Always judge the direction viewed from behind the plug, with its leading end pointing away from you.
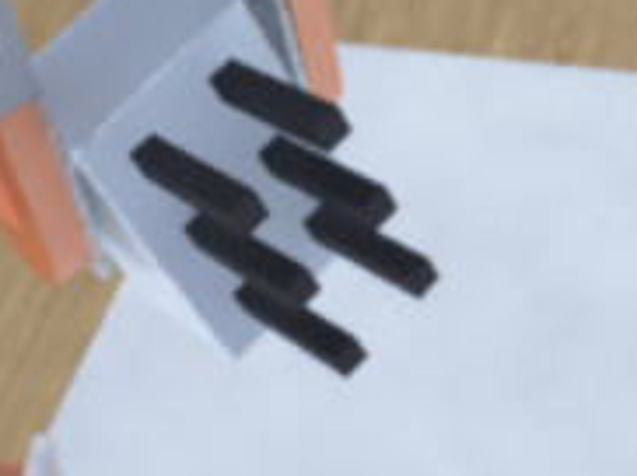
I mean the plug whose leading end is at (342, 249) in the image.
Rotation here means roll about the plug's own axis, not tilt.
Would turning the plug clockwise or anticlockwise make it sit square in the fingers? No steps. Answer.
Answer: Anticlockwise
